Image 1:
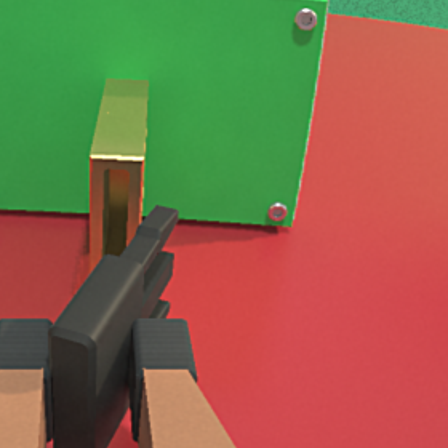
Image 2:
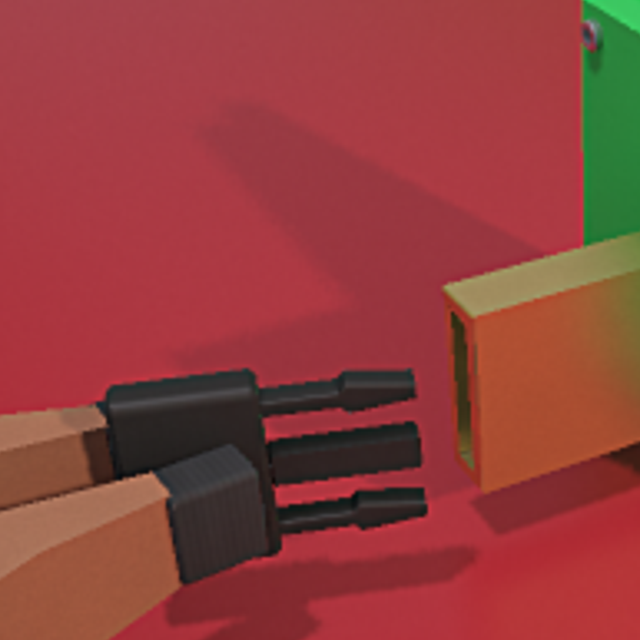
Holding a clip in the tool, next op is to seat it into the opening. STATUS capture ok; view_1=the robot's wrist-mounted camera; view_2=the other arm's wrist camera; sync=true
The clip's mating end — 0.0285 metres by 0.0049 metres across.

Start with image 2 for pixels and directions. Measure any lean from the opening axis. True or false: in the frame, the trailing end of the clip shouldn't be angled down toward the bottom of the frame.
False
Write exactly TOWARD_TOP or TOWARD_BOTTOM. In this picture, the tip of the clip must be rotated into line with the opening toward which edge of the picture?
TOWARD_TOP
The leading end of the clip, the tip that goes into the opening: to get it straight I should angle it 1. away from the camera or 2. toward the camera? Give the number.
1
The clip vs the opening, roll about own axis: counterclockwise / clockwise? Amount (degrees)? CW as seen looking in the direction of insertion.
0°
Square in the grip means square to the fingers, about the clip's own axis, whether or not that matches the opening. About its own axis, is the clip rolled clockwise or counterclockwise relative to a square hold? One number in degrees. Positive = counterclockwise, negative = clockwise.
0
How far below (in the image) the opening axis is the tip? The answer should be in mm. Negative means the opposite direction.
6
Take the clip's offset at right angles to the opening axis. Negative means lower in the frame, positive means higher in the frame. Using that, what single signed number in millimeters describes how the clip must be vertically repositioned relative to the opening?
+6 mm
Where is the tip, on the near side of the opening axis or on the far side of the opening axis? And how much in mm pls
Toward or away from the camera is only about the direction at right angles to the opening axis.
9 mm to the near side
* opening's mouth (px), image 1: [114, 228]
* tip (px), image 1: [162, 260]
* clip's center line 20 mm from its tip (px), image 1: [128, 317]
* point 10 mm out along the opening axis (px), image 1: [111, 252]
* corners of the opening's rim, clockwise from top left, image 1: [103, 168], [129, 170], [124, 281], [101, 280]
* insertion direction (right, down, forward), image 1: [0.10, -0.62, 0.77]
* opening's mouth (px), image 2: [462, 392]
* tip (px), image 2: [420, 443]
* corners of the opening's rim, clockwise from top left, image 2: [450, 309], [465, 324], [474, 471], [459, 455]
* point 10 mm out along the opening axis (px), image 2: [407, 409]
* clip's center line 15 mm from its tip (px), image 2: [325, 456]
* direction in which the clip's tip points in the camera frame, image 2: [0.98, -0.13, 0.16]
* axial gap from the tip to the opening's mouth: 13 mm
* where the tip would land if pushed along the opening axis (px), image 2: [491, 421]
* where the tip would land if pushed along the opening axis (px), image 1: [163, 228]
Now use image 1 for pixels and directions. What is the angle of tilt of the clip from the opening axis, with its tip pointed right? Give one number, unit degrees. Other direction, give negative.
18
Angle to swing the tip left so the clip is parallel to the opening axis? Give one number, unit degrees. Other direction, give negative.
18
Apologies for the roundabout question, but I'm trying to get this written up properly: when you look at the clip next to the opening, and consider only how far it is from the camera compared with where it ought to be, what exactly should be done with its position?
Move it farther from the camera
